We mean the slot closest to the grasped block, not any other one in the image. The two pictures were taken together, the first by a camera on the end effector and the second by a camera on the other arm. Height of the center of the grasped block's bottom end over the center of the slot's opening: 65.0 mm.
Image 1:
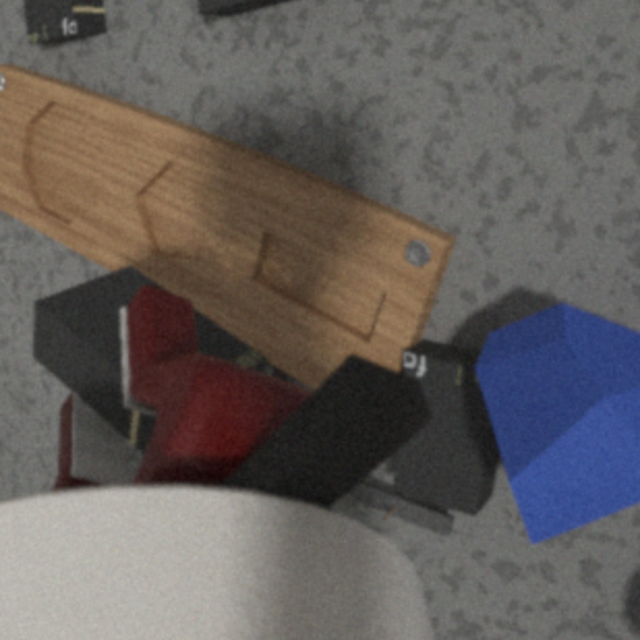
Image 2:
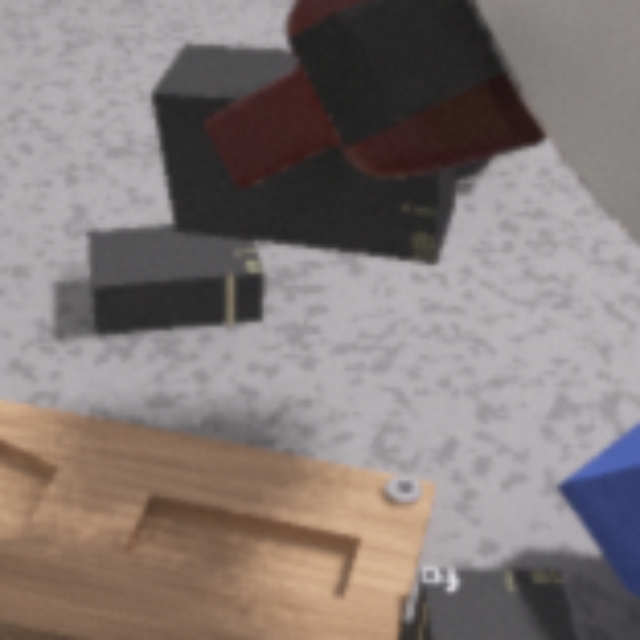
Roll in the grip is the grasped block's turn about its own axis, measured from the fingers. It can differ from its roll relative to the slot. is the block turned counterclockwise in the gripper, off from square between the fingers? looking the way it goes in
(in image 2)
yes

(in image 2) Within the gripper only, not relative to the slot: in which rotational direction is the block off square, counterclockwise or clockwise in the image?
Counterclockwise

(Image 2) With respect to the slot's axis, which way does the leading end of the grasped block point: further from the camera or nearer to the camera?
further

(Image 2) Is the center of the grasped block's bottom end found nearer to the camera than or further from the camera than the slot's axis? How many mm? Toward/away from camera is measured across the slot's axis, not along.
4 mm further

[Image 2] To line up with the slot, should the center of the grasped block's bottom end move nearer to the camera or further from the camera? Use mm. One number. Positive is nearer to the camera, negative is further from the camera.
4

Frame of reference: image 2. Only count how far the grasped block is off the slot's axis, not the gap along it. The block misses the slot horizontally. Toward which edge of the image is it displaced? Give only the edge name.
right

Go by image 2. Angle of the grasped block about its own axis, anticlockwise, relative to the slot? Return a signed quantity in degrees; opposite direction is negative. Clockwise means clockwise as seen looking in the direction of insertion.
-2

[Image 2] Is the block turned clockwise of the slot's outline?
Yes.

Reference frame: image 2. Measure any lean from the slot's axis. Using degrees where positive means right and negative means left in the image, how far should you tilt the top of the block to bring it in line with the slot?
6°

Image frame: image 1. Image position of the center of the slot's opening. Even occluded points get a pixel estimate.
[315, 285]

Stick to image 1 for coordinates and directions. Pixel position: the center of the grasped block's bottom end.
[190, 336]

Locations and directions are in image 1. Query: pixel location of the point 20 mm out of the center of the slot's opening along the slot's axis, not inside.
[275, 300]

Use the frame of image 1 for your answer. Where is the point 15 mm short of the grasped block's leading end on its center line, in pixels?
[133, 363]

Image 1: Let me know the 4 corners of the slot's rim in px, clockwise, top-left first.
[264, 231], [386, 291], [369, 343], [251, 280]

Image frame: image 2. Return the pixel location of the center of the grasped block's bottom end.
[315, 218]

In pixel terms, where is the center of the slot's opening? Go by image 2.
[243, 544]

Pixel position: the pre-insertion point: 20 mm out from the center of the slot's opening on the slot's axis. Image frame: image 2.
[244, 461]

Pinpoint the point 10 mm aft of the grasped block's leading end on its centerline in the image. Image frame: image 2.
[311, 163]

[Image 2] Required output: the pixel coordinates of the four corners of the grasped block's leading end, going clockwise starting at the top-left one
[205, 178], [454, 208], [436, 265], [175, 232]

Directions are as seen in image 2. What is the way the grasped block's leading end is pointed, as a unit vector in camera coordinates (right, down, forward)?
[0.08, 0.57, 0.82]

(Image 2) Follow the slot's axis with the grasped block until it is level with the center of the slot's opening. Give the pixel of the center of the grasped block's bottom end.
[296, 530]

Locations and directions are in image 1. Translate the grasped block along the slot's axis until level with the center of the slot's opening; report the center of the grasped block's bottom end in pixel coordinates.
[347, 277]

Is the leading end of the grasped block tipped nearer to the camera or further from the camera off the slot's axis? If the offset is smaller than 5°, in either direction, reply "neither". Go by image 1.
nearer

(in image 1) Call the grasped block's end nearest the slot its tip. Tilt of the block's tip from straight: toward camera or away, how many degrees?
Toward, 9°

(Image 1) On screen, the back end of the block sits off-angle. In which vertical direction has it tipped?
Down
